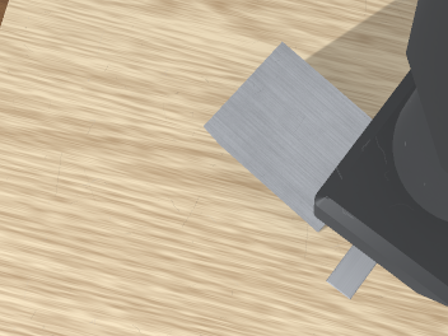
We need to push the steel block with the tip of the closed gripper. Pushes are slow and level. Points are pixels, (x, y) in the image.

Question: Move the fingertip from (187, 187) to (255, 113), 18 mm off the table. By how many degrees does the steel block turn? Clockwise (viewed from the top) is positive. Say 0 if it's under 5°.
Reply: 31
